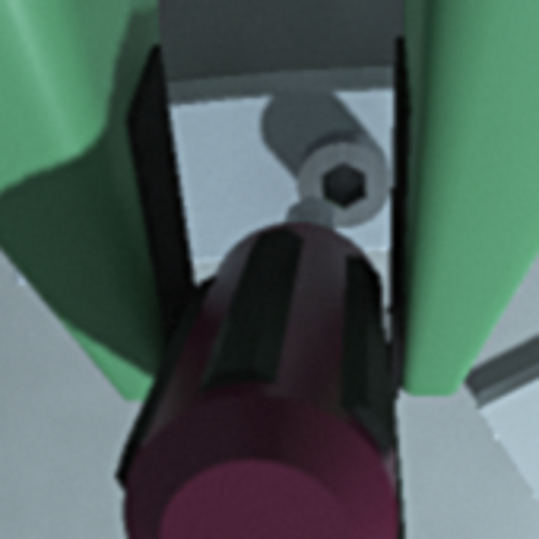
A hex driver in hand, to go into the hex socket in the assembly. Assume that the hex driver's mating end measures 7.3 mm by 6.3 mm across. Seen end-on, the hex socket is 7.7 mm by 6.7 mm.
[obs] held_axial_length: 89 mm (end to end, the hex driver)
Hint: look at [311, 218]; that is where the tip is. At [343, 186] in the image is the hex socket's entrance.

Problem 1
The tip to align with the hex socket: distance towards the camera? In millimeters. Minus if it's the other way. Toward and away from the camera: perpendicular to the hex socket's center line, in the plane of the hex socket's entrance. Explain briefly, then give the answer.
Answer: Tip at [311, 218], hex socket at [343, 186]
Gap along the axis ≈ 20.7 mm
Pushed straight in, it lands at [317, 179]
Its miss has a component of 4.7 px towards the camera
Scale that way ≈ 5.84 px/mm
Offset = 4.7 / 5.84 = 0.8 mm
Answer: -0.8
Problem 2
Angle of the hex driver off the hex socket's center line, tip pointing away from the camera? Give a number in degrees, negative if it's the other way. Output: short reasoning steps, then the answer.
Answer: If it were straight, the hex driver would be seen about 18° from end-on
It's seen about 13° from end-on
Its back end leans 18 - 13 = 5° towards the camera, so its tip points away from the camera
Answer: 5
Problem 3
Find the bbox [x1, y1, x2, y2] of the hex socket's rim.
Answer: [321, 164, 365, 207]
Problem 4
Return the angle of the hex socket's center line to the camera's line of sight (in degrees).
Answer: 16°
